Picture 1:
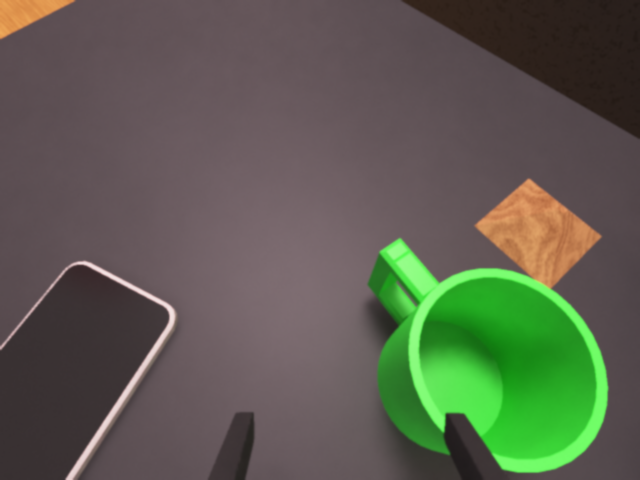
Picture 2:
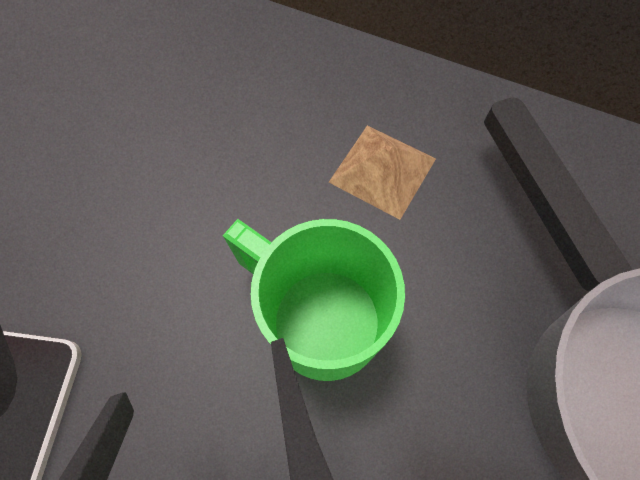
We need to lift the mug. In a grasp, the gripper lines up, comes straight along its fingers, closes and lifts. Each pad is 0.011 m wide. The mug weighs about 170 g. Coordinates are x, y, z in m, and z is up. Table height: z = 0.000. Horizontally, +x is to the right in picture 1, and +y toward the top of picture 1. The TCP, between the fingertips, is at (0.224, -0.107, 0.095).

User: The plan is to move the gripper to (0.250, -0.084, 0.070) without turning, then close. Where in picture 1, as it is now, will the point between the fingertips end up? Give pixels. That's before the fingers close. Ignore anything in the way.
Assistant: (410, 357)

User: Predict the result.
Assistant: It's held firmly, and lifts cleanly.

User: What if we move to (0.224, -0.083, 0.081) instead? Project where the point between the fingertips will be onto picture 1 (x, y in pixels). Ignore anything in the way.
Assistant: (344, 350)

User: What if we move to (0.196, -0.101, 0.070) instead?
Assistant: (265, 407)
